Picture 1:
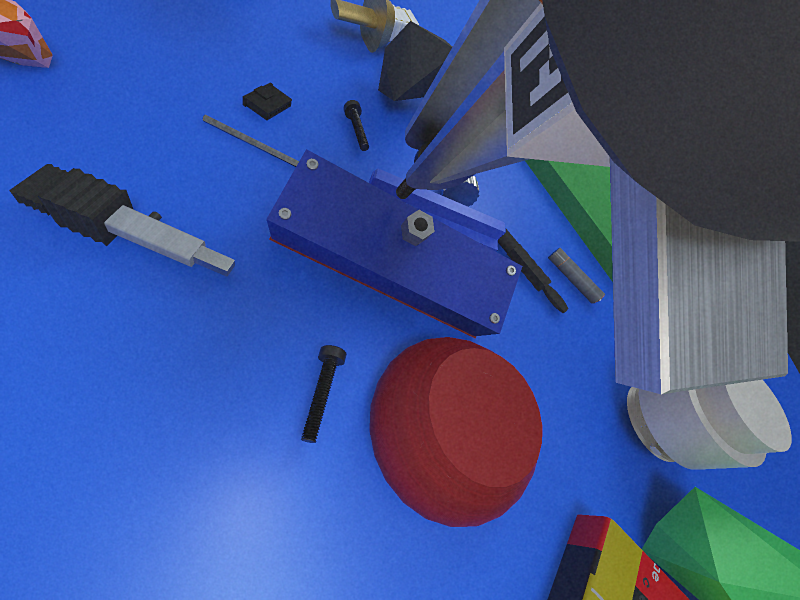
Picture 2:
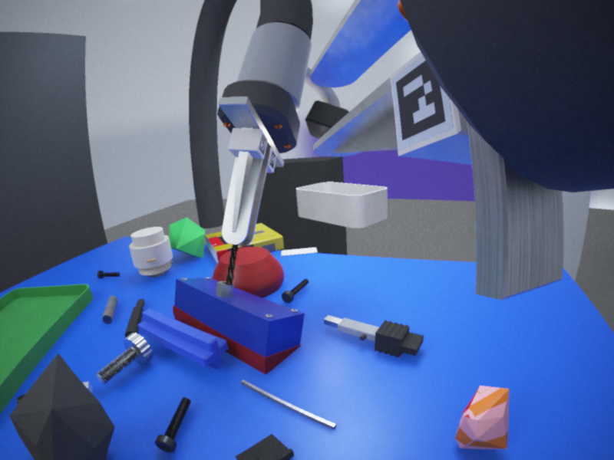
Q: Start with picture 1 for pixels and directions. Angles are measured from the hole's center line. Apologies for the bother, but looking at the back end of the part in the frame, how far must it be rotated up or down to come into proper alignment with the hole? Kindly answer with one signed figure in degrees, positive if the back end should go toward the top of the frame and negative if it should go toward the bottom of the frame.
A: +8°
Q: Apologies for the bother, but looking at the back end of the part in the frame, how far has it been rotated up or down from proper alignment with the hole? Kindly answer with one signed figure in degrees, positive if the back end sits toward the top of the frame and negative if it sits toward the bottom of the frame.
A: -8°
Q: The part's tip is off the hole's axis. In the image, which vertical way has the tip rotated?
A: Up
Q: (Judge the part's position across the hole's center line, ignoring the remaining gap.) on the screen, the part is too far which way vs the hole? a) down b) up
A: b
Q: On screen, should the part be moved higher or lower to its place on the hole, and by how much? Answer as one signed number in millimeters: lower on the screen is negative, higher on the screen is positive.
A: -12 mm
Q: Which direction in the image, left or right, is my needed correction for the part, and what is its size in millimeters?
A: Right, 9 mm
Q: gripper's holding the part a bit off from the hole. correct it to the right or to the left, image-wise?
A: to the right
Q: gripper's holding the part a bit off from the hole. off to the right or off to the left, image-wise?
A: to the left
